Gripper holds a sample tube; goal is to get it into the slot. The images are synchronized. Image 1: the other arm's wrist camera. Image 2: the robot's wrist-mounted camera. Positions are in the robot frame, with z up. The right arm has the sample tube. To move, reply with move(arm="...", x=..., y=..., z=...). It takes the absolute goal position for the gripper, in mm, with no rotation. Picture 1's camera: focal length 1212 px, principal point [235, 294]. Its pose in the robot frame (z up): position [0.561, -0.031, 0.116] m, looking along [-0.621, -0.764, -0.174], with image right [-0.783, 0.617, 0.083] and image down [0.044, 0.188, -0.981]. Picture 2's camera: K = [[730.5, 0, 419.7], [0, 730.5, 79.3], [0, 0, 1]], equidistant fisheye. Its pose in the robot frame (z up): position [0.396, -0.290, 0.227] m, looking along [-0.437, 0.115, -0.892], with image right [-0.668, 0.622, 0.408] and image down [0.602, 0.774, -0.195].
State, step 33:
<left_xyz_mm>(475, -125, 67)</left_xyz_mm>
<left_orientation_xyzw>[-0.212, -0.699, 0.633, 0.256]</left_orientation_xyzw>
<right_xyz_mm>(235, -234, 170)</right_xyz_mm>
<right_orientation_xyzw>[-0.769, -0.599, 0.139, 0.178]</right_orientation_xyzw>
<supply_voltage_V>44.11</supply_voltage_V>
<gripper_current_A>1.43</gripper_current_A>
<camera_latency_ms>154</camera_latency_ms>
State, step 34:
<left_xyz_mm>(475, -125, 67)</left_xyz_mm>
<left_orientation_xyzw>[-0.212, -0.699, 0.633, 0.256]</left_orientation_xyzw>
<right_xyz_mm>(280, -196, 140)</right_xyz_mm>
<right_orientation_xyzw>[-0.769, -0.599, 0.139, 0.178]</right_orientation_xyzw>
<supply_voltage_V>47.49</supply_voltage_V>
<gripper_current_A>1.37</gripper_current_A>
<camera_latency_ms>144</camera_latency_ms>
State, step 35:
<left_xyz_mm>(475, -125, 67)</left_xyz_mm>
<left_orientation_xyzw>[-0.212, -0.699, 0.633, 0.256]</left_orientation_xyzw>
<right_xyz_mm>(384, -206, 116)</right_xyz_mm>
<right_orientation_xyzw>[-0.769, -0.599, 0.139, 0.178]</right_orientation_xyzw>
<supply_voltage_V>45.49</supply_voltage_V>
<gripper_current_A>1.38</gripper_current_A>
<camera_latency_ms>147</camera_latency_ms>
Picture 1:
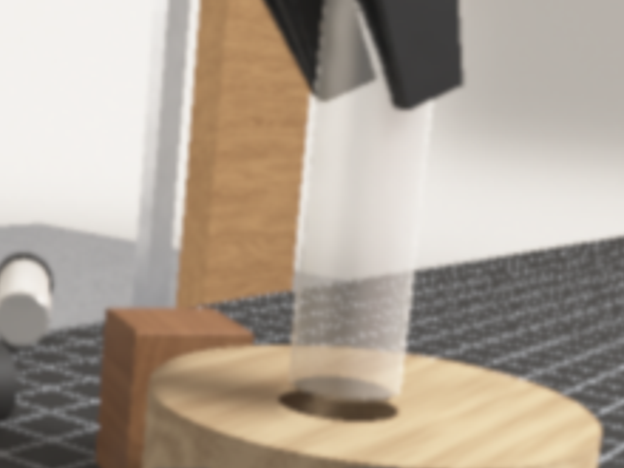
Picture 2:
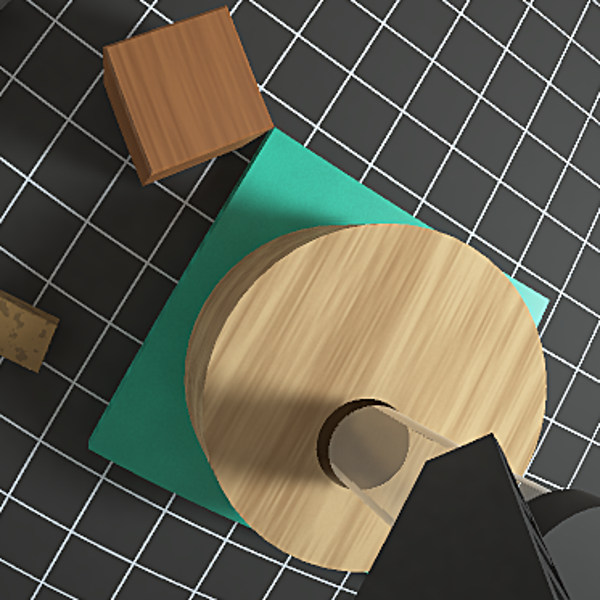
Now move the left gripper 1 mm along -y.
move(arm="left", x=475, y=-126, z=67)
